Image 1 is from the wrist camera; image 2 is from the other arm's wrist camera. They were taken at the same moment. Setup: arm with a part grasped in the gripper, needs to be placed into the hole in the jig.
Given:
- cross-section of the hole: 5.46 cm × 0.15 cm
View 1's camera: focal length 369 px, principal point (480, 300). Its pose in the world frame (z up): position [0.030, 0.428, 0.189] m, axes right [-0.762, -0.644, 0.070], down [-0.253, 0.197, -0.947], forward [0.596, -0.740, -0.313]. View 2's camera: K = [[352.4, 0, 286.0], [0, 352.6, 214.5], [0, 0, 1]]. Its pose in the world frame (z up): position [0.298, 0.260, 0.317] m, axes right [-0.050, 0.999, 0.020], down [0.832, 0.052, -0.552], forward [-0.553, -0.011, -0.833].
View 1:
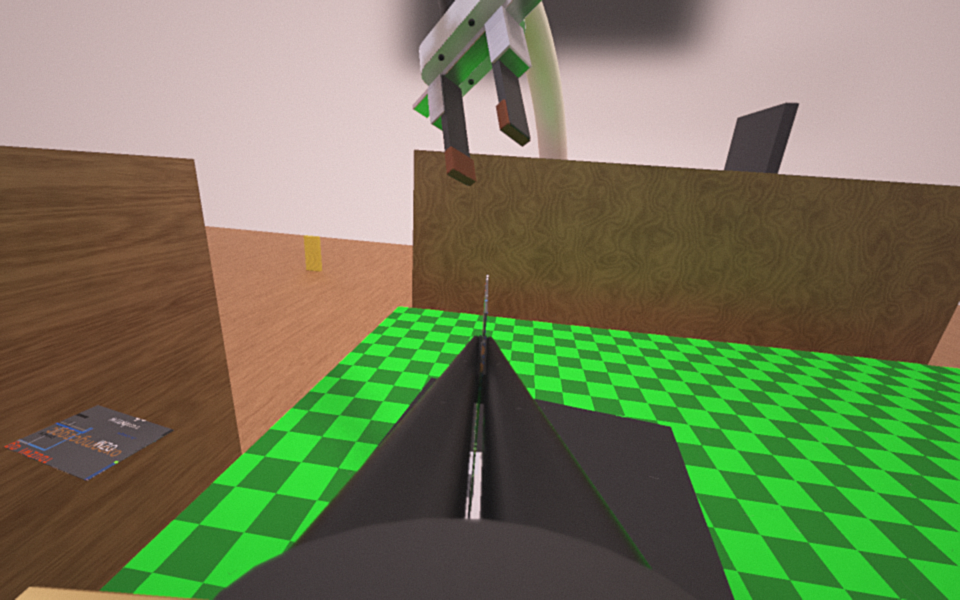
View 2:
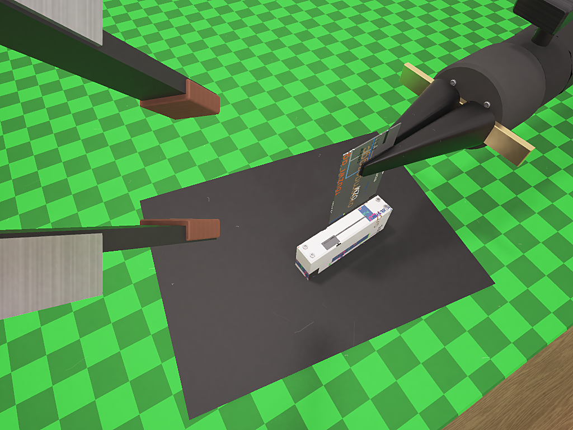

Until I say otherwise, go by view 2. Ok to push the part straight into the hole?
Yes. It's lined up and straight, so push it straight in.
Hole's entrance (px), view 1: (468, 518)
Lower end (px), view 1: (473, 463)
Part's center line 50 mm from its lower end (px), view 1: (480, 369)
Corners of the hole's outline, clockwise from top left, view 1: (469, 478), (472, 478), (467, 571), (463, 571)
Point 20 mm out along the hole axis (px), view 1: (471, 487)
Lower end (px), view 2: (352, 208)
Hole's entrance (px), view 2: (345, 229)
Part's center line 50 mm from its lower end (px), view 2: (363, 172)
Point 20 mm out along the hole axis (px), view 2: (349, 218)
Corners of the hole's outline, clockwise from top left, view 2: (324, 242), (365, 215), (366, 216), (325, 243)
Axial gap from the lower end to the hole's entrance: 35 mm
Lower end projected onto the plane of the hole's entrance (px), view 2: (345, 229)
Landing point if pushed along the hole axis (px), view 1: (468, 519)
